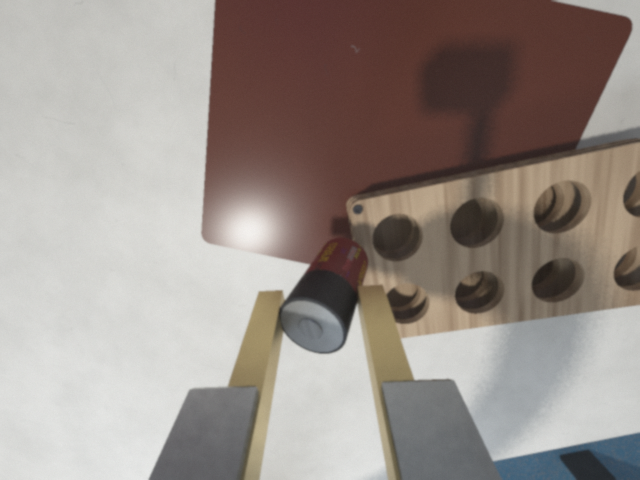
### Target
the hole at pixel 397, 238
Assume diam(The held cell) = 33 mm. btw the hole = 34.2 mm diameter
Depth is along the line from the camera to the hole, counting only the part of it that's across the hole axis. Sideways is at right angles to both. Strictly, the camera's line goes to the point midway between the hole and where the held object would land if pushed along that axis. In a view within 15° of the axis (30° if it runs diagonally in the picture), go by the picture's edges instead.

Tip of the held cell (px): [343, 259]
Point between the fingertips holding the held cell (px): [321, 296]
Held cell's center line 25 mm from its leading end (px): [333, 281]
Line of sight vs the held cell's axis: 33°
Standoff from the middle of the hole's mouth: 10.2 mm
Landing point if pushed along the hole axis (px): [343, 254]
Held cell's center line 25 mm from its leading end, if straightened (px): [345, 275]
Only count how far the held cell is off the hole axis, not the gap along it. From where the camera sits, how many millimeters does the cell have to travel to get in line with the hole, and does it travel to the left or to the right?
38.4 mm, to the right
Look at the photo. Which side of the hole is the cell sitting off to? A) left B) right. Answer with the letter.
A
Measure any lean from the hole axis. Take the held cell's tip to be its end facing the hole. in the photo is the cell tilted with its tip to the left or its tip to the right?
right
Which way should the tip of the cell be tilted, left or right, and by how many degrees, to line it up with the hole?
Left, 19 degrees
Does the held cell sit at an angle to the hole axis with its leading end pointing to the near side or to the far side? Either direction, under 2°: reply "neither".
neither
